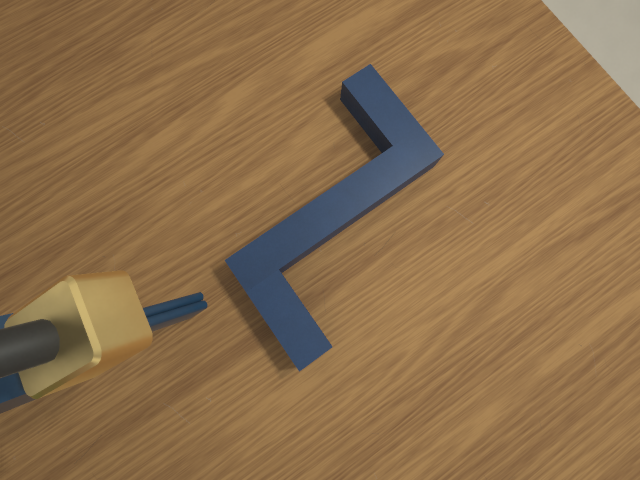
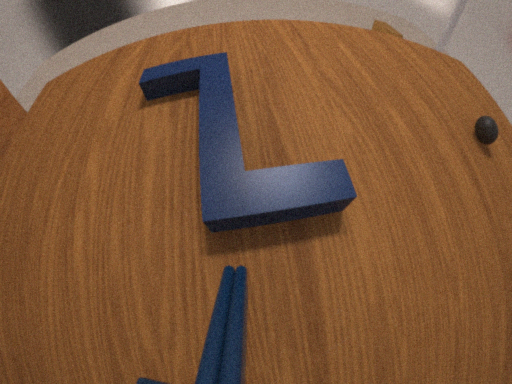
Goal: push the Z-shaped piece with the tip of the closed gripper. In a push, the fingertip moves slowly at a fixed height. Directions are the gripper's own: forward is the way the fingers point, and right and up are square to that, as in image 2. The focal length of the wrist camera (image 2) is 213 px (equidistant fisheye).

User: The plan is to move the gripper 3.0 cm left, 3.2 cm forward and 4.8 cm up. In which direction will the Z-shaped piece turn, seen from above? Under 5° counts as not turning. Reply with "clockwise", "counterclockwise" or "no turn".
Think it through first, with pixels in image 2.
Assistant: The push goes from [236, 283] to [188, 183].
In image 2, it goes mostly up.
The center of mass is at [218, 117].
The push's line passes left of the center of mass.
Pushing up, left of the center of mass, turns it clockwise.
Answer: clockwise
